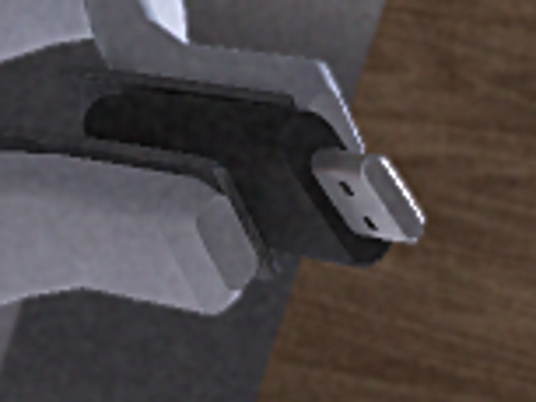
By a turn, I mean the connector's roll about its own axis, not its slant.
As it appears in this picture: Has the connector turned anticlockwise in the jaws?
yes

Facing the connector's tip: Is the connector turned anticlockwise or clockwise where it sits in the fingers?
anticlockwise
